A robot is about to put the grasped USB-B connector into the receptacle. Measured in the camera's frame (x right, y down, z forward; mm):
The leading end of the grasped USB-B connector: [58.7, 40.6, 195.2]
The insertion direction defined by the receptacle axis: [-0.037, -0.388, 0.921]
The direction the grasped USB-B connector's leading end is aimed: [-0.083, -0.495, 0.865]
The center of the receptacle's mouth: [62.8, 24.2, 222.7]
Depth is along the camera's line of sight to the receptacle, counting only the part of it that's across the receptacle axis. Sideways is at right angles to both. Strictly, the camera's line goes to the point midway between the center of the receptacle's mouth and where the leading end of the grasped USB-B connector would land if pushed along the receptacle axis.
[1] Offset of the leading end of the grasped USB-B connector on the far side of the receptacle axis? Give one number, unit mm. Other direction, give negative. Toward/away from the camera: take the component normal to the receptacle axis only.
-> 1.0

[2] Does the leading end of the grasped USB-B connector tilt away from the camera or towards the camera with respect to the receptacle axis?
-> Towards

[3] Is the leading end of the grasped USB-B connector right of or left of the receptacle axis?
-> Left
